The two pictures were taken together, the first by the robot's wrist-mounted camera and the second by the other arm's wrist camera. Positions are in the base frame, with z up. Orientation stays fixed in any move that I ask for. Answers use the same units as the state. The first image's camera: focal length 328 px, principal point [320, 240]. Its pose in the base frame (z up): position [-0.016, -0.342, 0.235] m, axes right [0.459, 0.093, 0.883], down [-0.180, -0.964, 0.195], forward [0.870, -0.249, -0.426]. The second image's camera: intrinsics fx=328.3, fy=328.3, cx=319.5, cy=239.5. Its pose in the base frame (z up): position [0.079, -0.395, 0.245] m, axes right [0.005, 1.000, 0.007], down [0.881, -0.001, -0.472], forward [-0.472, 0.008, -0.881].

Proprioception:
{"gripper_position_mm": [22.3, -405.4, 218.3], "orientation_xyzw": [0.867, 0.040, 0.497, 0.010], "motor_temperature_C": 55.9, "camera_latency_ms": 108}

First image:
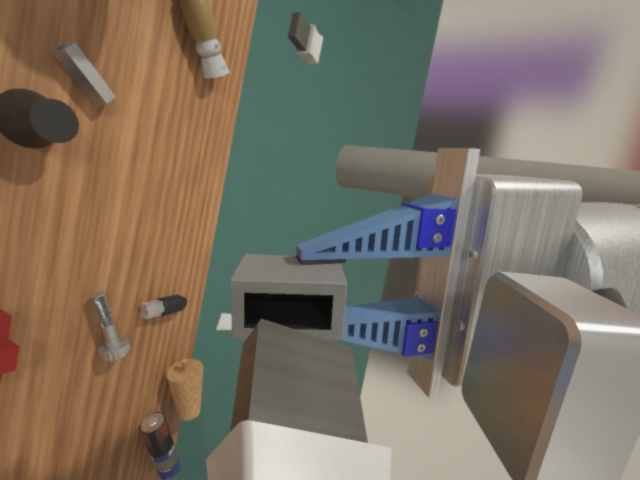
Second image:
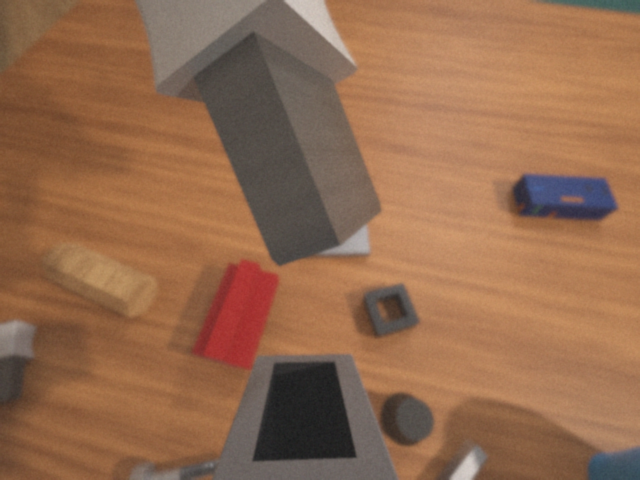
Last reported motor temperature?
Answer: 55.9 C

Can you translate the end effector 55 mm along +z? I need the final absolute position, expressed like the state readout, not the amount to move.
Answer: [22.3, -405.4, 273.3]

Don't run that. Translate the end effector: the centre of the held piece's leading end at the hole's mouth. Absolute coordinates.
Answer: [45.9, -411.4, 200.3]
